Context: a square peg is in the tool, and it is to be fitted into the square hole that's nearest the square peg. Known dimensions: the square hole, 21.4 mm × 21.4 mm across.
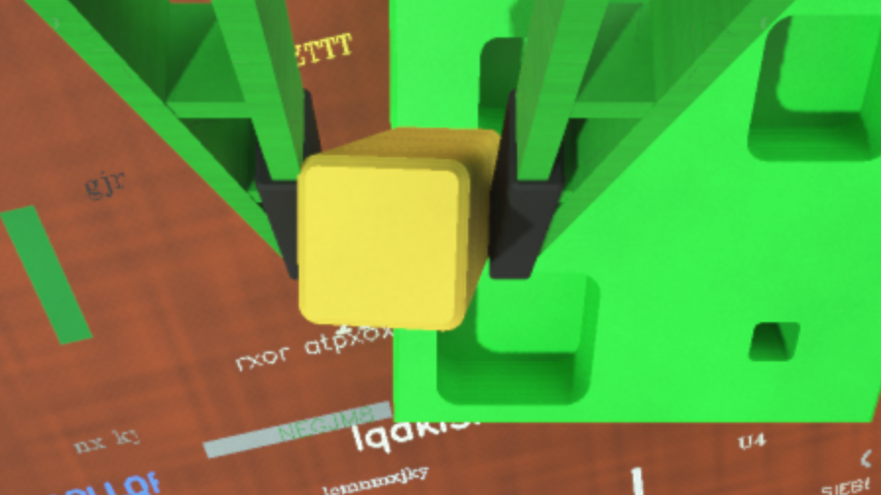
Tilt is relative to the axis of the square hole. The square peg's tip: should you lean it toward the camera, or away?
toward

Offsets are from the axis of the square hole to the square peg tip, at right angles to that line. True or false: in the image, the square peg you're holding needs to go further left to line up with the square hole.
False

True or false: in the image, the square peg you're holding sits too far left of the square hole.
True

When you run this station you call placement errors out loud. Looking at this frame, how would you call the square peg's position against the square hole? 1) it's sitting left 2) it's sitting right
1

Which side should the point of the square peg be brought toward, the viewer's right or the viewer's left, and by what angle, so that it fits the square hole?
The viewer's left, 4°

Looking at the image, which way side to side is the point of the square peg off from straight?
Right
